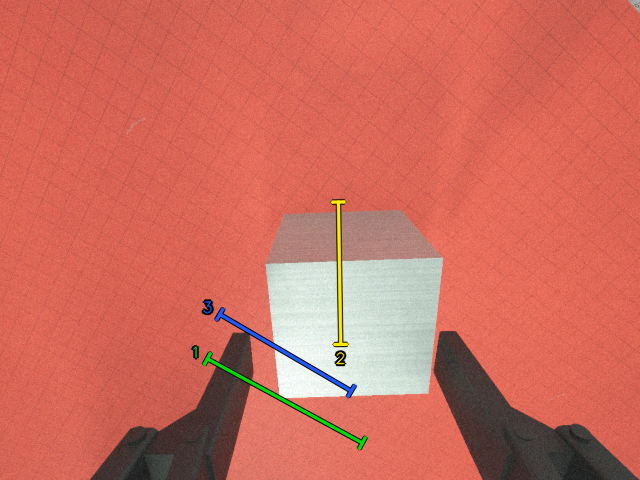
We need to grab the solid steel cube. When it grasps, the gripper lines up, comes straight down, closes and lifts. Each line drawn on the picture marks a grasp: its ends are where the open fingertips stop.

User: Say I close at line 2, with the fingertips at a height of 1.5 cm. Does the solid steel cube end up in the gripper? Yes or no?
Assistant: Yes

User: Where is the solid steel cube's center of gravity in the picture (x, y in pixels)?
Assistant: [347, 293]
